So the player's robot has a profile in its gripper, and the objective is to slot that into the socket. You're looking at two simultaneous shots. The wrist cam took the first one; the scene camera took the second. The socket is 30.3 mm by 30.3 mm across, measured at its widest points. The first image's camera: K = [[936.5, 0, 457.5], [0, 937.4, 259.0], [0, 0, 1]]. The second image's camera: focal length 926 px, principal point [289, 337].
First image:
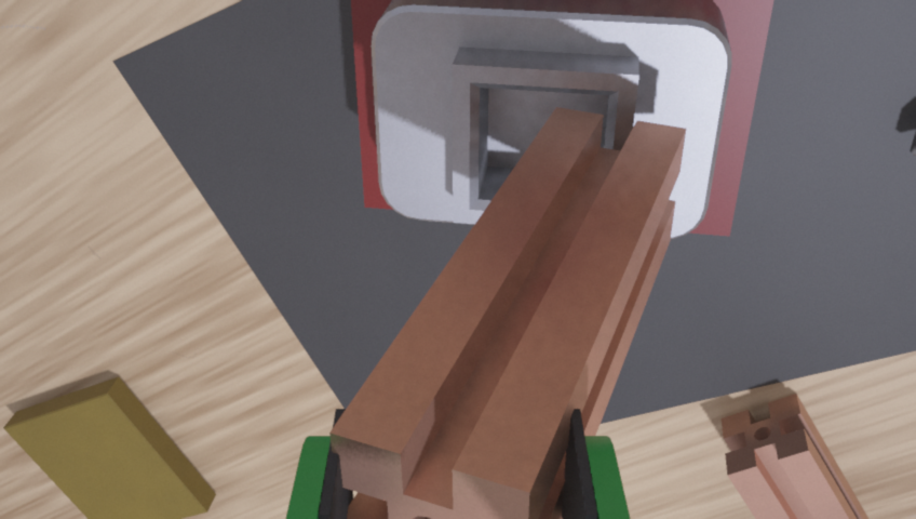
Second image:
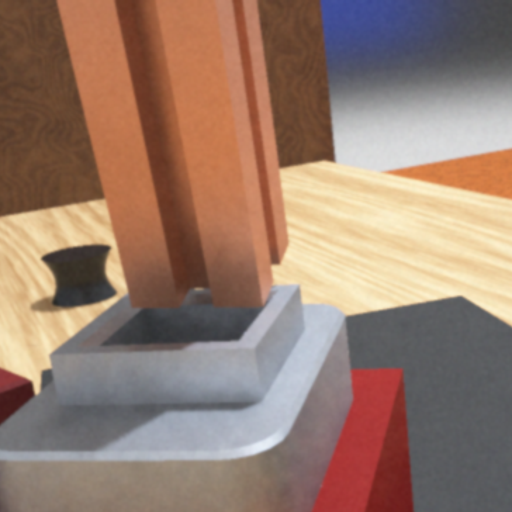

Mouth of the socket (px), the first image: [540, 153]
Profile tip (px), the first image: [614, 174]
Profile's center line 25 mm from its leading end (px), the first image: [585, 230]
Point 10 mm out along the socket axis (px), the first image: [536, 173]
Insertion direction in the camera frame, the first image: [0.16, -0.55, 0.82]
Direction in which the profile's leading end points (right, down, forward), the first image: [0.37, -0.54, 0.75]
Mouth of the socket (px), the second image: [183, 316]
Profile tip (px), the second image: [213, 274]
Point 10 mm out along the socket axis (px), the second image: [176, 271]
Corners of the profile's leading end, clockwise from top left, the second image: [171, 246], [289, 243], [263, 306], [131, 308]
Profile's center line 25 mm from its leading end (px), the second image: [195, 173]
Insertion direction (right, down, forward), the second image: [0.11, 0.94, 0.32]
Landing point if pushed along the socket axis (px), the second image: [216, 291]
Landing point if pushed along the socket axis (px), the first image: [614, 166]
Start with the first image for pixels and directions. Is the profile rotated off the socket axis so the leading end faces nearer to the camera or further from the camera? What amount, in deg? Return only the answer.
2 deg nearer
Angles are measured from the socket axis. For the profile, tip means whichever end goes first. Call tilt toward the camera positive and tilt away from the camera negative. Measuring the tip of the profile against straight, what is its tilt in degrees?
+2°
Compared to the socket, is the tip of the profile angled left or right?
Right.
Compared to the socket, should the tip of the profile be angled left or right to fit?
Left.
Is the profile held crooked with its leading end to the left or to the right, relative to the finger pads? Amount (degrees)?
22 deg right
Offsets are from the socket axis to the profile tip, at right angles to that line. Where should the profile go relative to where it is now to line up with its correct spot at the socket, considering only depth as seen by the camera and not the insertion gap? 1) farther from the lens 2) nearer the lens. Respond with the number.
2
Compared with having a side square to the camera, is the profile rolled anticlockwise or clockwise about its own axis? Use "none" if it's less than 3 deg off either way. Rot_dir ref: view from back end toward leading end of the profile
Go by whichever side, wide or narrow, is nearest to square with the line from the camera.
Anticlockwise
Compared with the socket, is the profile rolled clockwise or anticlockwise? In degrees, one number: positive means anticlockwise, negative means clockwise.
0
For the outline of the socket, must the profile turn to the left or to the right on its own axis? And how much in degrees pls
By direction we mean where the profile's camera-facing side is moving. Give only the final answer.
0 deg
